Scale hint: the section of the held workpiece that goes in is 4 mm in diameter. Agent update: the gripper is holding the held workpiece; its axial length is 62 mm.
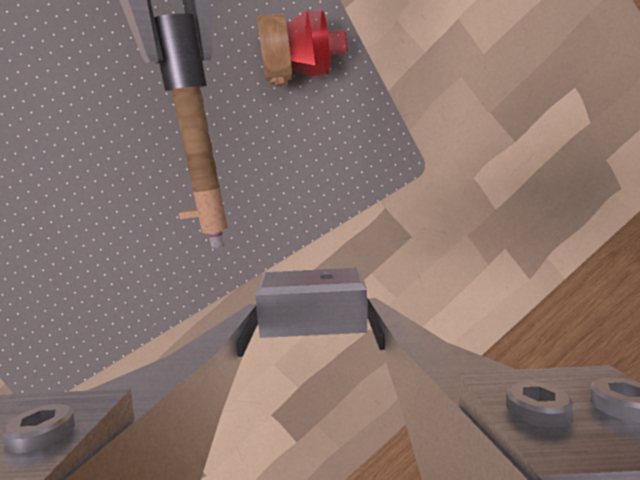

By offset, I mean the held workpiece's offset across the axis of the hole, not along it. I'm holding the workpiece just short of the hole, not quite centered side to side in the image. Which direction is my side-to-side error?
Leftward.

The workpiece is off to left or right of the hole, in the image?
Left

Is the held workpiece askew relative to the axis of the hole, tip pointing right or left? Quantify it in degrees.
Right, 4 degrees

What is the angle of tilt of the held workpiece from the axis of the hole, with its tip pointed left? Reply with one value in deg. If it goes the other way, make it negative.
-4
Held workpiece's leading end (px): [218, 245]
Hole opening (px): [326, 276]
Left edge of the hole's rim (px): [319, 276]
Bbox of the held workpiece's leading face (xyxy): [211, 243, 224, 248]
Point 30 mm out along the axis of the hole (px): [322, 180]
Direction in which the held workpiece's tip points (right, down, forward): [0.11, 0.95, 0.31]
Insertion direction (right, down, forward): [0.05, 0.96, 0.29]
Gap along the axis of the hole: 11.8 mm
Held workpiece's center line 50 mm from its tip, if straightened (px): [195, 68]
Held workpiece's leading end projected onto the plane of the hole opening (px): [222, 281]
